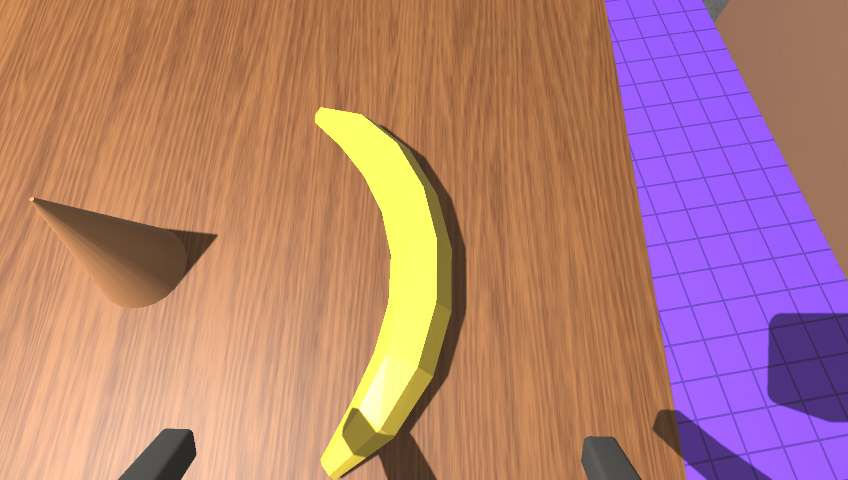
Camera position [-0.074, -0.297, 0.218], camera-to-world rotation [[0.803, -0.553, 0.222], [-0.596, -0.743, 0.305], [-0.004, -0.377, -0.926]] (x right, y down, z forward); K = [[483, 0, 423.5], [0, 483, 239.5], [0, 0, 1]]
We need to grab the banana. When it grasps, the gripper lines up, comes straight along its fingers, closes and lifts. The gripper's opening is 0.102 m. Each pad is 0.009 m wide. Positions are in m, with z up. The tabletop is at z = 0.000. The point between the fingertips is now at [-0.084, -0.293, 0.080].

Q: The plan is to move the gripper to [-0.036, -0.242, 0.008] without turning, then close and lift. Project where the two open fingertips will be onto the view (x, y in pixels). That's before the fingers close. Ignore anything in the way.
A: [310, 276] and [533, 279]

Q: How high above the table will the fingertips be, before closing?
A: 0.008 m

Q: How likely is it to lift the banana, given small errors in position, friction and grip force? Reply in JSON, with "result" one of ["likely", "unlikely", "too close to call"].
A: {"result": "likely"}
